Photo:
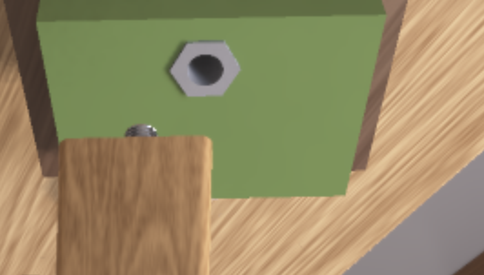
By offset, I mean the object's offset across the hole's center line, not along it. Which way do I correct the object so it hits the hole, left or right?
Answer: right
